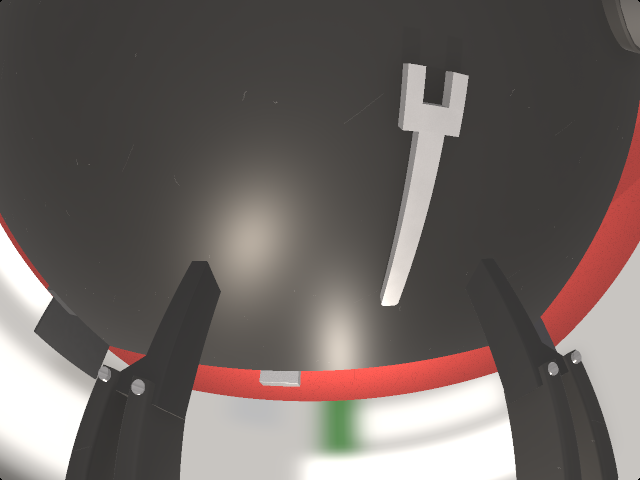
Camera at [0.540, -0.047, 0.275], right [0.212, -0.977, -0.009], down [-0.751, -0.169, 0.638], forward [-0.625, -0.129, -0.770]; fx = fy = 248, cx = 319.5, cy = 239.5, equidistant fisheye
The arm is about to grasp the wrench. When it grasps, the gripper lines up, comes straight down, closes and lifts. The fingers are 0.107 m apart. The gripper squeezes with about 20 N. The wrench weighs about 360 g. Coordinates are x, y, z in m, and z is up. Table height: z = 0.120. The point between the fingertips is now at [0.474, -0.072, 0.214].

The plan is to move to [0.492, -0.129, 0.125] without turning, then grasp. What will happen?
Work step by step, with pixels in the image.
Open fingertips: [348, 170] and [485, 179]
Their height above the table: 0.005 m
Way in: clear.
The fingers overlap it by 0.005 m from their tips.
Width at the pads: 0.017 m
Once gripped, the pads press on it head-on.
Weight: about 360 g
Center of mass: [414, 204], 0.026 m horizontally from the middle of where it's gripped
The pads can hold that.
Answer: It's held firmly, and lifts cleanly.

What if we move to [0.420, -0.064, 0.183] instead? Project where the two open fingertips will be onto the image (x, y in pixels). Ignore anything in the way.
[225, 293] and [394, 294]

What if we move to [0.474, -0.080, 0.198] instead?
[242, 252] and [470, 251]
